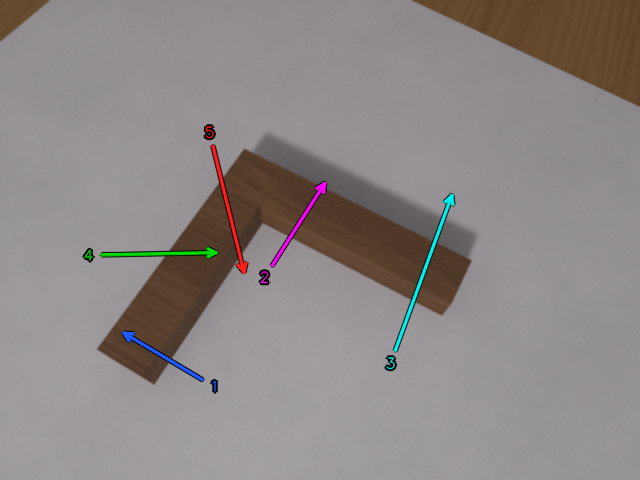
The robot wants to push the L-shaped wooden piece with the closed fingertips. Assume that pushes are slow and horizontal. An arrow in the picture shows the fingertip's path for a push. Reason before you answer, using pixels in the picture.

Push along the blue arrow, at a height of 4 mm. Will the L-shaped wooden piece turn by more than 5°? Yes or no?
Center of mass: [276, 251]
Path: [202, 379] to [124, 333]
Looking along the push, its line passes 66 mm left of the center of mass.
Pushing on the left turns it clockwise.
Answer: Yes
